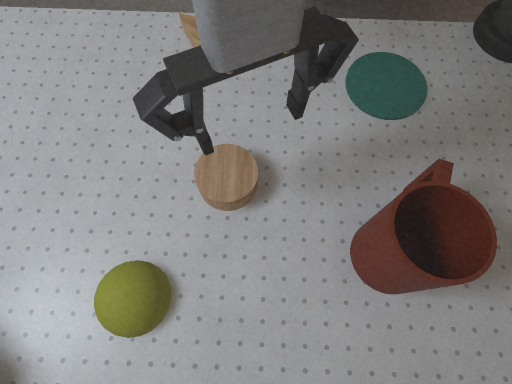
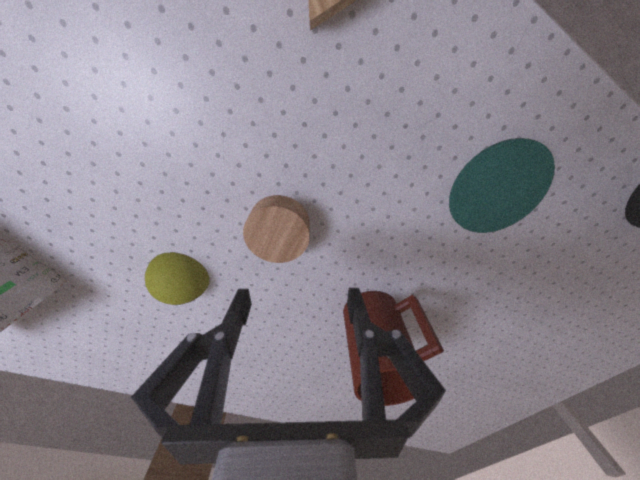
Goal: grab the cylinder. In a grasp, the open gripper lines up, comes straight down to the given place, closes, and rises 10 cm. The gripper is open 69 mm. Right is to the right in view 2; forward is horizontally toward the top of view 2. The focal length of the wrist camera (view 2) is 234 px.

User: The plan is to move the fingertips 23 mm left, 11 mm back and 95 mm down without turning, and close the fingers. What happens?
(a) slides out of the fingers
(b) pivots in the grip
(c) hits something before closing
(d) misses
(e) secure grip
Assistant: e
